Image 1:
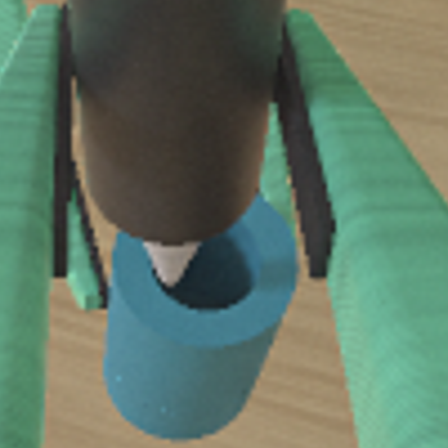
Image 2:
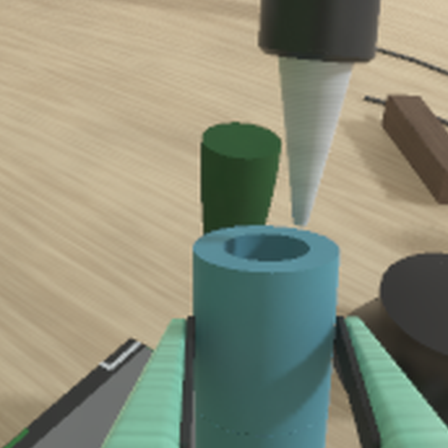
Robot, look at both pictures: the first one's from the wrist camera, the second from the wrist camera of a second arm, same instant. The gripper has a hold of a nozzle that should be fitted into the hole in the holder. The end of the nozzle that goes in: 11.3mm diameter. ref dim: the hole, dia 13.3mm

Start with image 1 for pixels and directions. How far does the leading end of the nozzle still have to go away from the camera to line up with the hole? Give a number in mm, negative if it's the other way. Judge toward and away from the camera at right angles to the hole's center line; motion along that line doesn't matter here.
4.3
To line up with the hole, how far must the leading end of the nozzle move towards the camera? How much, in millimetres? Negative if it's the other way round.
-4.3
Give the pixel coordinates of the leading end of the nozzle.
(170, 275)
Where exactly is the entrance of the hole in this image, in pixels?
(206, 260)
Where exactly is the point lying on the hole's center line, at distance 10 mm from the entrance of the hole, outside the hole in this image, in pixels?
(215, 223)
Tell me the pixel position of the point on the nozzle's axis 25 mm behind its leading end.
(172, 174)
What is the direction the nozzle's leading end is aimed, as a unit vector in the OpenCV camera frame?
[0.04, 0.62, 0.78]
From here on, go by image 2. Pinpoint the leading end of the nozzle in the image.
(300, 224)
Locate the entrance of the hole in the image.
(266, 246)
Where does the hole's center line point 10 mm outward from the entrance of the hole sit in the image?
(267, 182)
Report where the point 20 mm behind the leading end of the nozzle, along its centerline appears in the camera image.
(312, 95)
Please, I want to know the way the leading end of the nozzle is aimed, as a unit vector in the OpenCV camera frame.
[-0.06, 0.92, 0.38]
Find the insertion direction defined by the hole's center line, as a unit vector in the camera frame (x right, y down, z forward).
[0.00, 0.93, 0.36]
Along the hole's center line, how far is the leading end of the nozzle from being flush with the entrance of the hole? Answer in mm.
3.0 mm
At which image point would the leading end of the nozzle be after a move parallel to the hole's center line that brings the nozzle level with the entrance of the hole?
(299, 242)
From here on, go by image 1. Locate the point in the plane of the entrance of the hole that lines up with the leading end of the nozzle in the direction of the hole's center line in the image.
(168, 285)
